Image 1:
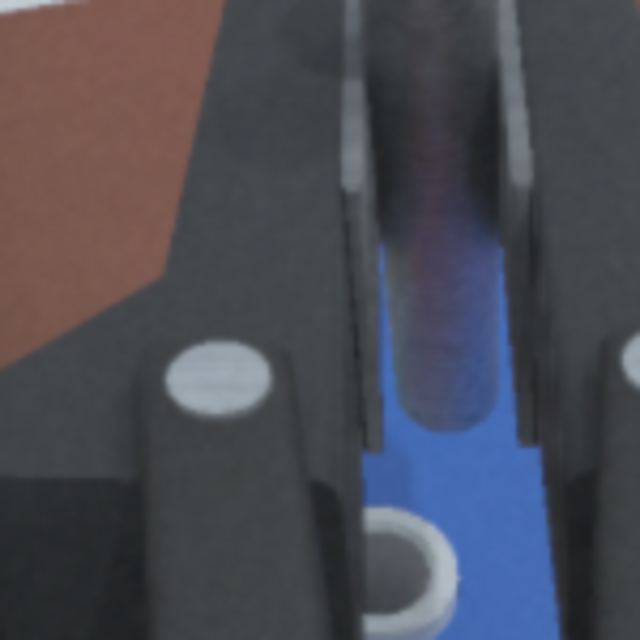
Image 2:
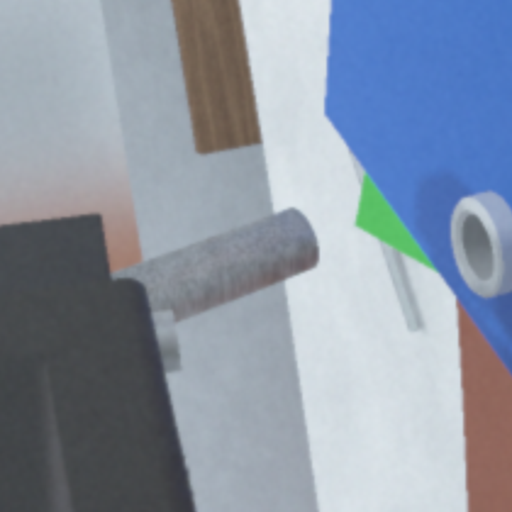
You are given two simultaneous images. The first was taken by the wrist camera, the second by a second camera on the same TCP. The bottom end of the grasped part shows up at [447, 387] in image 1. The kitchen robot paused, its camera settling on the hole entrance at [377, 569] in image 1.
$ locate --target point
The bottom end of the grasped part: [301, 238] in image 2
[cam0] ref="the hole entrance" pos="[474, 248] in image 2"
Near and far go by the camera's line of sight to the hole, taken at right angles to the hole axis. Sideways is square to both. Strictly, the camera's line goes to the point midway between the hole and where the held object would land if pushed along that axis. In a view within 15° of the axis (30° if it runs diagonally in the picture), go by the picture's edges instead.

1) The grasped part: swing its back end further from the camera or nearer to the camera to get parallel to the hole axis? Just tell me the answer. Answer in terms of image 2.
further
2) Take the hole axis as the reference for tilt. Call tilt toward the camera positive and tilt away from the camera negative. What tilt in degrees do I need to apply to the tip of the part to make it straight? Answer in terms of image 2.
+7°
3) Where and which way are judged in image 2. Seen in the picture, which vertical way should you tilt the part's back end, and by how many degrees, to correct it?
Up, 8°
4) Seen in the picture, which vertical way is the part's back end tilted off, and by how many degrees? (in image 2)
Down, 8°
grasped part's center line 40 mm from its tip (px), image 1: [433, 97]
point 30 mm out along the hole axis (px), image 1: [368, 350]
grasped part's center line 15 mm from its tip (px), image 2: [185, 282]
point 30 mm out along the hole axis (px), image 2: [239, 307]
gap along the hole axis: 21 mm
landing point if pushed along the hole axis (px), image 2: [465, 197]
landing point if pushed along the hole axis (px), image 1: [446, 537]
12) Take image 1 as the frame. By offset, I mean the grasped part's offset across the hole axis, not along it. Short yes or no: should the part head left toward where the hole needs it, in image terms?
Yes
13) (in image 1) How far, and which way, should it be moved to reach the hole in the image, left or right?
6 mm left
